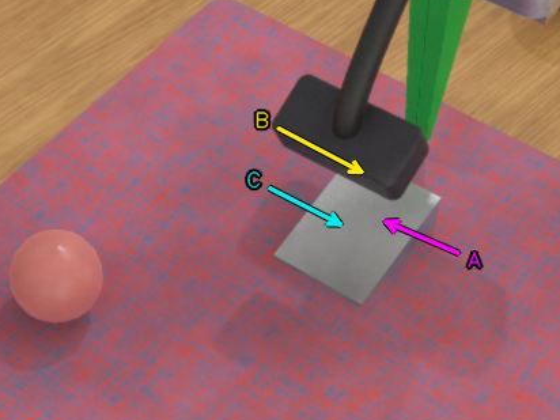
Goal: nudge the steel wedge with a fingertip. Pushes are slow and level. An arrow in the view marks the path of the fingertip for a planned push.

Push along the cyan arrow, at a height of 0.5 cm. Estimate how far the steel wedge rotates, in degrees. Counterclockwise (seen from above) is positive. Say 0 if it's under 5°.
8
